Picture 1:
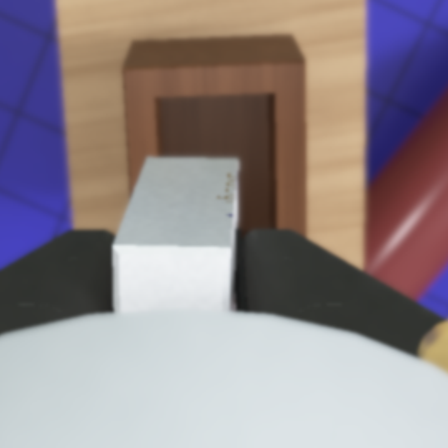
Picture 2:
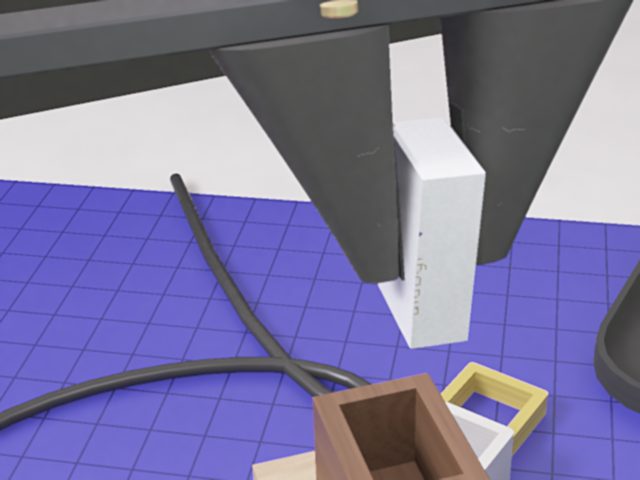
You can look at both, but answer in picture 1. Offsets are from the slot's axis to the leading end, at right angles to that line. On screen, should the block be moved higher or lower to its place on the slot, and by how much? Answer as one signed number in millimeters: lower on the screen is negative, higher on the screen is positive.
-2 mm
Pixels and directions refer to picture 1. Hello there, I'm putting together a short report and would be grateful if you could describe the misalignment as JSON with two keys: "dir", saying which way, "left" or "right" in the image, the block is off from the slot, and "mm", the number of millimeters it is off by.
{"dir": "left", "mm": 3}
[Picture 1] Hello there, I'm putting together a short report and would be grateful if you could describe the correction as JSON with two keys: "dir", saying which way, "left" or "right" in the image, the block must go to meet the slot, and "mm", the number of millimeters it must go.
{"dir": "right", "mm": 3}
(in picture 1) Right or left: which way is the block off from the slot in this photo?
It's off to the left.
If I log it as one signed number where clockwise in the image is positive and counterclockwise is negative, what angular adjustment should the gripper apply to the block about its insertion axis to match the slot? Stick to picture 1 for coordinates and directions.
-2°
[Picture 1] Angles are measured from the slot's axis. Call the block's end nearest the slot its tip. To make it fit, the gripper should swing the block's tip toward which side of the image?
Left
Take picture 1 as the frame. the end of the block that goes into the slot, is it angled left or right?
right
